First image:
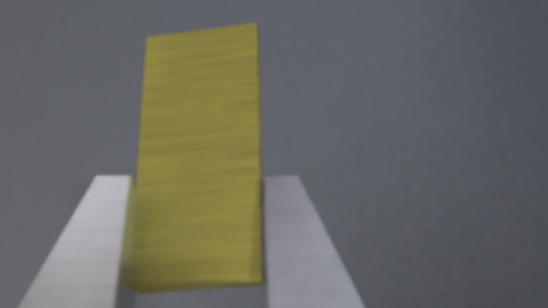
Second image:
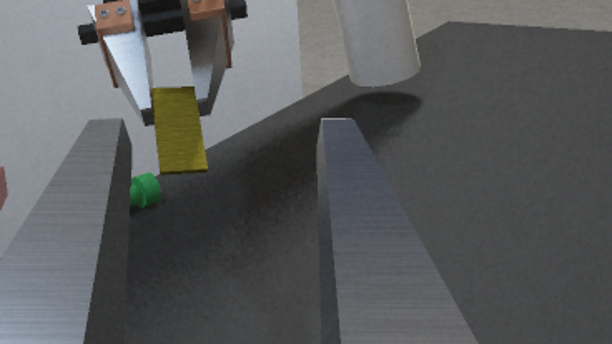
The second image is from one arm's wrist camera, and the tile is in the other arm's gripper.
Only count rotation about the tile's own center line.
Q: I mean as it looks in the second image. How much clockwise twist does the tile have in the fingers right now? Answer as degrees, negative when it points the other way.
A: 12

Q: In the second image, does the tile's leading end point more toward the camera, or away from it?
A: toward

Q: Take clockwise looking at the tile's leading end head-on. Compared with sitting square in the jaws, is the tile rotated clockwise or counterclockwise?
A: clockwise

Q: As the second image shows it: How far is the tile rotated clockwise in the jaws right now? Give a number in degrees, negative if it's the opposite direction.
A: 12
